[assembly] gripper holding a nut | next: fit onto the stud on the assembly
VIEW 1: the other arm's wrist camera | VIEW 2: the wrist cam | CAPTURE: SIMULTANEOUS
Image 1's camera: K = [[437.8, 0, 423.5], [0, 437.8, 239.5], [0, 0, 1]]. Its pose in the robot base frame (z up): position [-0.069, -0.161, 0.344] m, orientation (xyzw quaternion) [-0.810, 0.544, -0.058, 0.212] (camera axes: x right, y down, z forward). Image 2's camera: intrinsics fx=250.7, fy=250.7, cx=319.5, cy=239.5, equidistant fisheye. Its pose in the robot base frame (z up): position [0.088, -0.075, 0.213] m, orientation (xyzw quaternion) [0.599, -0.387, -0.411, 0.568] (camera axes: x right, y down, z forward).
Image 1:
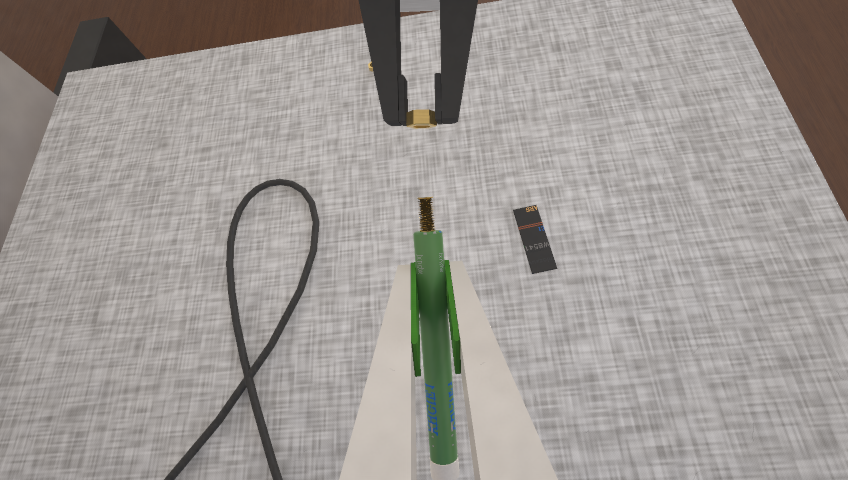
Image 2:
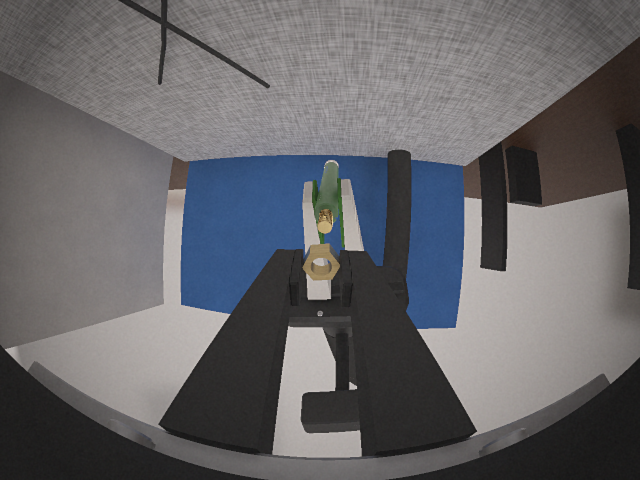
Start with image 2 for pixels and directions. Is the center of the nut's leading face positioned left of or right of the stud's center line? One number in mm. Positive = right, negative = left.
0.1
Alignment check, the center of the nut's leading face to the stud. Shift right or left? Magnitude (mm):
0.1 mm left
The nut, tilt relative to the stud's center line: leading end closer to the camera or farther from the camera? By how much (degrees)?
1° farther
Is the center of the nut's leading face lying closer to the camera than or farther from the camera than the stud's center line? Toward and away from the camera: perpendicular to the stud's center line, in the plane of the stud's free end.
Closer
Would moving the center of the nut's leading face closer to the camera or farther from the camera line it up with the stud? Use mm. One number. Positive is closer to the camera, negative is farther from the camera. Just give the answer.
-2.6
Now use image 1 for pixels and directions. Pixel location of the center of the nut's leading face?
(421, 126)
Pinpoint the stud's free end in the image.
(425, 197)
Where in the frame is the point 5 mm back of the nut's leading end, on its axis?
(421, 112)
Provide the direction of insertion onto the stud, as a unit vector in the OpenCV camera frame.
[0.07, 0.99, 0.11]
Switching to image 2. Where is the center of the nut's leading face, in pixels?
(321, 257)
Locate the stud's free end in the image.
(324, 227)
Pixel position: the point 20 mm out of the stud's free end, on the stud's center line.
(321, 254)
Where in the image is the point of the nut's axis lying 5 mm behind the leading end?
(321, 266)
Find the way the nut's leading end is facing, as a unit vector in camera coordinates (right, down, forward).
[0.02, -0.48, 0.88]
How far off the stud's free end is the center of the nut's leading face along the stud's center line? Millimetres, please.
25.4 mm
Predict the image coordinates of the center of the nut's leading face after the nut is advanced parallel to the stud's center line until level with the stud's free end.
(325, 221)
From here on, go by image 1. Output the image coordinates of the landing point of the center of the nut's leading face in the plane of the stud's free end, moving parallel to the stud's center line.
(426, 197)
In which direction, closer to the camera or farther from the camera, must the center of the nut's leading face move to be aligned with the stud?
Closer
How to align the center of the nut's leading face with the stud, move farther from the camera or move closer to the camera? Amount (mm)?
2.6 mm closer
